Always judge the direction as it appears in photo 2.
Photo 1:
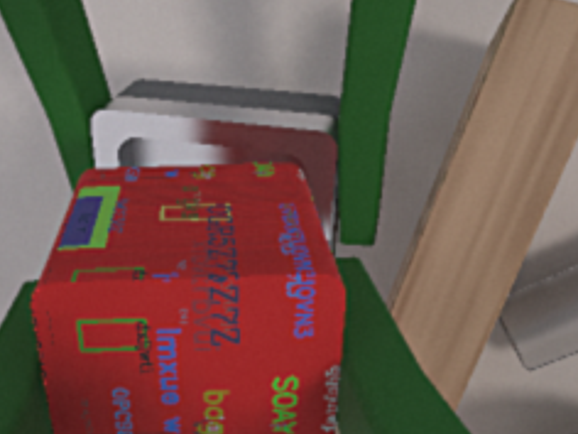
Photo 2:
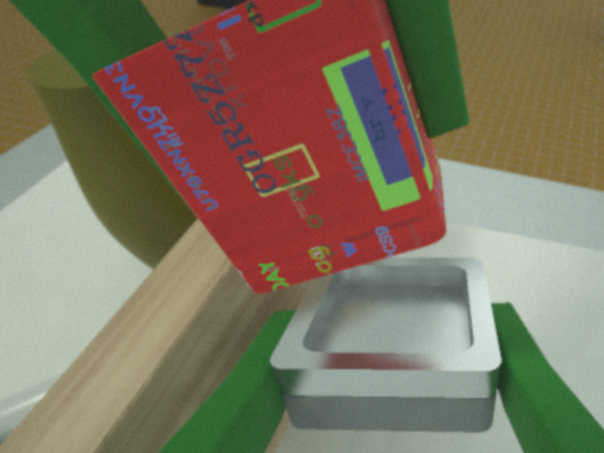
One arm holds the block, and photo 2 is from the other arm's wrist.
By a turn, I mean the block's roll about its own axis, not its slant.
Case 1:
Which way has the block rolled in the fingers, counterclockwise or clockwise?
Clockwise
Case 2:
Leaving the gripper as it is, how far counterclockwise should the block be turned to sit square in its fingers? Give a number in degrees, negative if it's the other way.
+3
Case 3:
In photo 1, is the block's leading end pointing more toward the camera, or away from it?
Away
